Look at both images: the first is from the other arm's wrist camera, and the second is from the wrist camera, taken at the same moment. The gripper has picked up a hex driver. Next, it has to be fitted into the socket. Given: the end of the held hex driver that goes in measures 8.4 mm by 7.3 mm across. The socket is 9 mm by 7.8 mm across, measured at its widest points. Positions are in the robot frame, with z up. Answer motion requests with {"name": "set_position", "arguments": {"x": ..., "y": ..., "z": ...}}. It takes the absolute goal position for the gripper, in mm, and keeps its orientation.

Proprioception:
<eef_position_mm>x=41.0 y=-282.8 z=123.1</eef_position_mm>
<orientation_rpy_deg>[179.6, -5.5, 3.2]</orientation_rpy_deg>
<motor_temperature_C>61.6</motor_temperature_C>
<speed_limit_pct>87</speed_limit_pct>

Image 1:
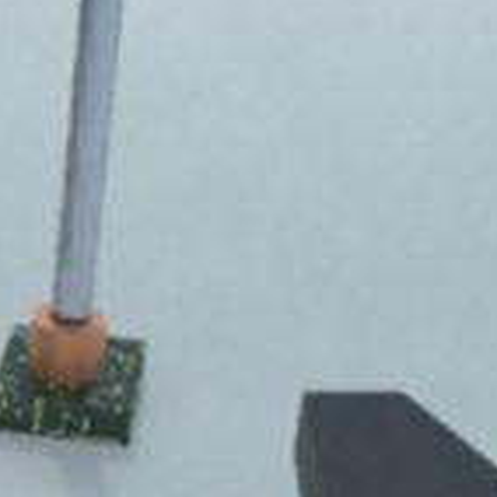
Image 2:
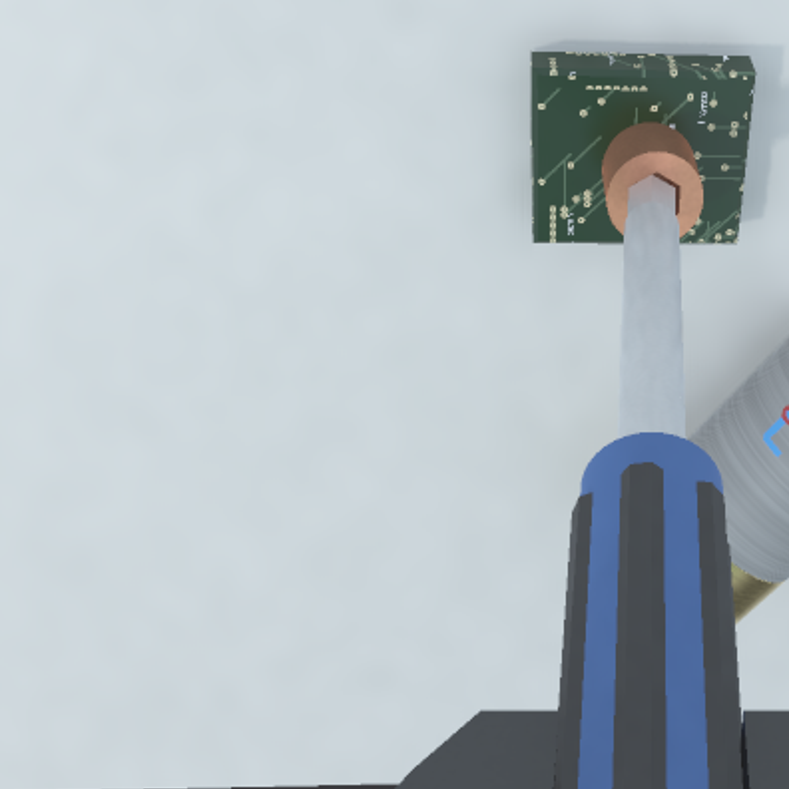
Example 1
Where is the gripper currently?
x=41.0 y=-282.8 z=123.1

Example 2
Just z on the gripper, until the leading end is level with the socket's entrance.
{"name": "set_position", "arguments": {"x": 41.0, "y": -282.8, "z": 122.6}}
